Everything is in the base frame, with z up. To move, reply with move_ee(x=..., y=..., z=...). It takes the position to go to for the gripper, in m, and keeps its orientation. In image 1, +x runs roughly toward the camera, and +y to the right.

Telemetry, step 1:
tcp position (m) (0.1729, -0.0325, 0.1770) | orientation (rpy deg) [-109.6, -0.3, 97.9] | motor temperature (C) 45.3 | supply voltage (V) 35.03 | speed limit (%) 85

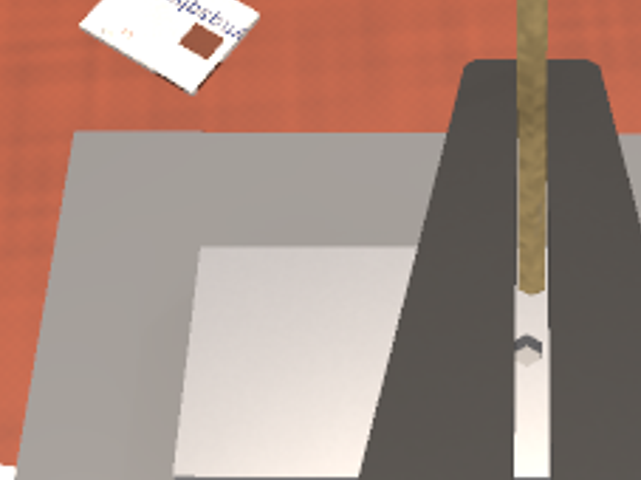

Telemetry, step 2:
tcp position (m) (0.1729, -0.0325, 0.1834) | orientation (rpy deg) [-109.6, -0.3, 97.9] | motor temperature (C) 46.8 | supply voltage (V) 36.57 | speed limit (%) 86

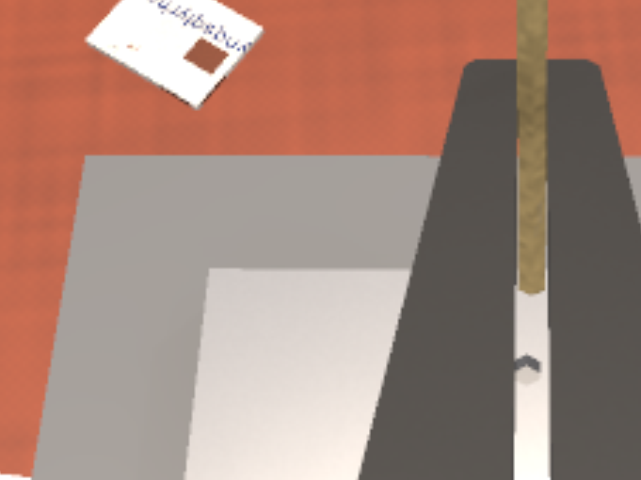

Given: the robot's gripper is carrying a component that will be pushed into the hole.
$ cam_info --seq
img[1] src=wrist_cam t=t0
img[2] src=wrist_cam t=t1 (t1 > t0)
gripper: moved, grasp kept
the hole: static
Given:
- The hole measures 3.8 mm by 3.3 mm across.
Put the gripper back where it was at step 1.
move_ee(x=0.1729, y=-0.0325, z=0.1770)

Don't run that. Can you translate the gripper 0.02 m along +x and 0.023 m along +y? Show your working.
Now at (0.1729, -0.0325, 0.1834)
Move by (0.0200, 0.0230, 0.0000)
x: 0.1729 + 0.0200 = 0.1929
y: -0.0325 + 0.0230 = -0.0095
z: 0.1834 + 0.0000 = 0.1834
Answer: move_ee(x=0.1929, y=-0.0095, z=0.1834)
